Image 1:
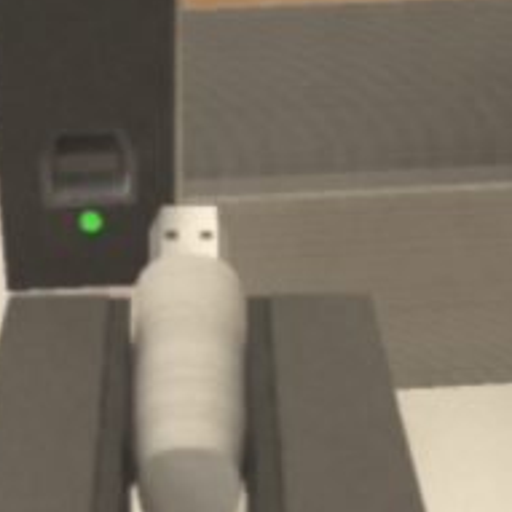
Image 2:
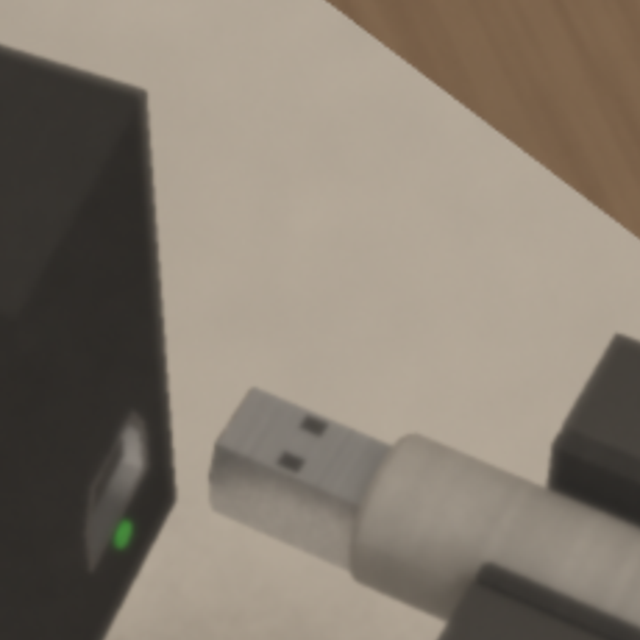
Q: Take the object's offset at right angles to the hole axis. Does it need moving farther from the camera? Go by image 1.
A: No.
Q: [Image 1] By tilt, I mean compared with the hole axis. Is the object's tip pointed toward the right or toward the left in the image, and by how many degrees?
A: Toward the right, 5°
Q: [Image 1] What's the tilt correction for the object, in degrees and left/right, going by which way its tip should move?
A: 5° left
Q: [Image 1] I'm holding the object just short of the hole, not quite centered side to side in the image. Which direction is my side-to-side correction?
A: Leftward.
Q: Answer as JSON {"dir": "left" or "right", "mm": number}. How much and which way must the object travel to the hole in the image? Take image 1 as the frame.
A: {"dir": "left", "mm": 9.7}
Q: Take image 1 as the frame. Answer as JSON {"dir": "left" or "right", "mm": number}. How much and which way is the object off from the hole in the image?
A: {"dir": "right", "mm": 9.7}
